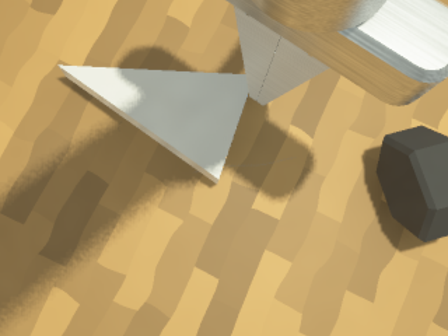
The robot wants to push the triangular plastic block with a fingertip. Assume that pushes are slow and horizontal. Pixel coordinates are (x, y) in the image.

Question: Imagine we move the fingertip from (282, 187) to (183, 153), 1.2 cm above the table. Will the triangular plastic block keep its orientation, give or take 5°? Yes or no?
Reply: No

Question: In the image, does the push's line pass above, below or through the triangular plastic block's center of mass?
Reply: Below it

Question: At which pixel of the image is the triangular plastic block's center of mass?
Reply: (176, 109)

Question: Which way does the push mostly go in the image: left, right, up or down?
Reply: left
